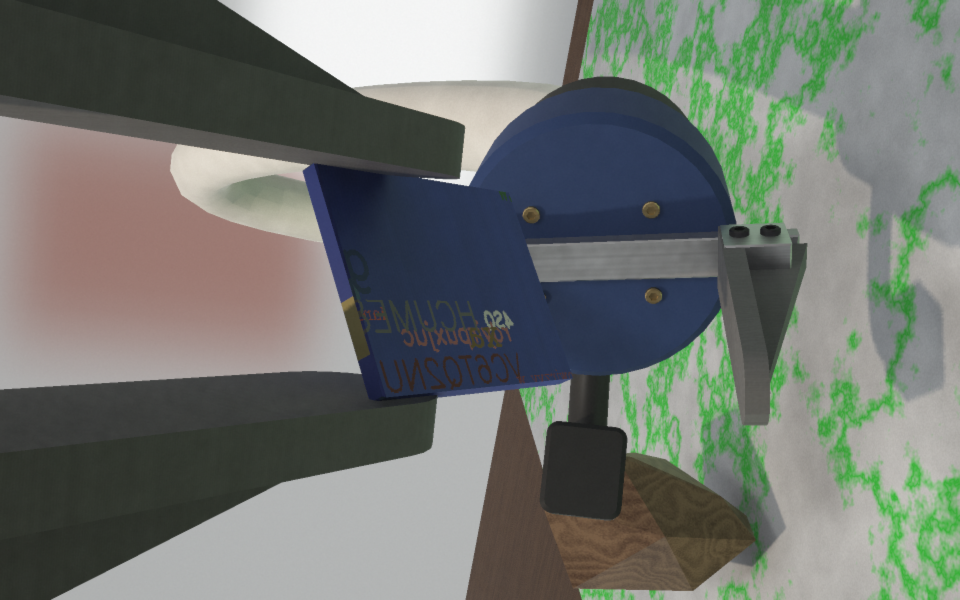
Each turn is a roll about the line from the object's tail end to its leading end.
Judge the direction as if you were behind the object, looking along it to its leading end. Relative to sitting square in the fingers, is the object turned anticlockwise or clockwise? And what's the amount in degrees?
Anticlockwise, 30.1 degrees
